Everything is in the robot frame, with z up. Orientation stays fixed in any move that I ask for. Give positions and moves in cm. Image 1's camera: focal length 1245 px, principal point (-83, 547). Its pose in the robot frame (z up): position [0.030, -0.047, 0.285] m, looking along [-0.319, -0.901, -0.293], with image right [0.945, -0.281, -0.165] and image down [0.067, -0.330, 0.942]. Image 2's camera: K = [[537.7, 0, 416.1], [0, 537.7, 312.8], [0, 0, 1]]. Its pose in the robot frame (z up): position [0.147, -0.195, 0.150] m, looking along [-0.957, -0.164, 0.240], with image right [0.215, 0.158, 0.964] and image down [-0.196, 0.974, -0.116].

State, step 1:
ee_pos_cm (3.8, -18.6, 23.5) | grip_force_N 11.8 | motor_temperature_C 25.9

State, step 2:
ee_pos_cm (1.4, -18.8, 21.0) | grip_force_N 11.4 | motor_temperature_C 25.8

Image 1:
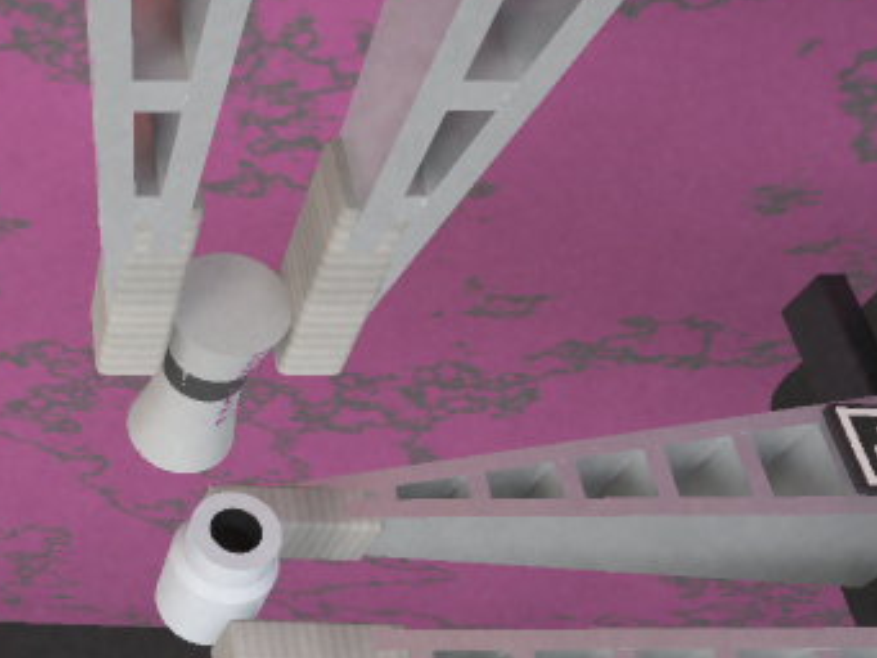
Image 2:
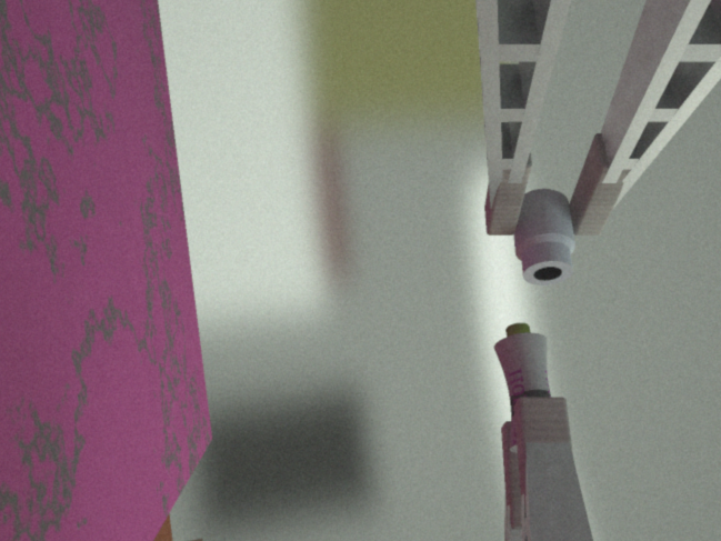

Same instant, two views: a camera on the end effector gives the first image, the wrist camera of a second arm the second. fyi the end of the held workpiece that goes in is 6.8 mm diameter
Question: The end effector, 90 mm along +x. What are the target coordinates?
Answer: (10.4, -18.8, 21.0)
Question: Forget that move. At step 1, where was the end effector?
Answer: (3.8, -18.6, 23.5)
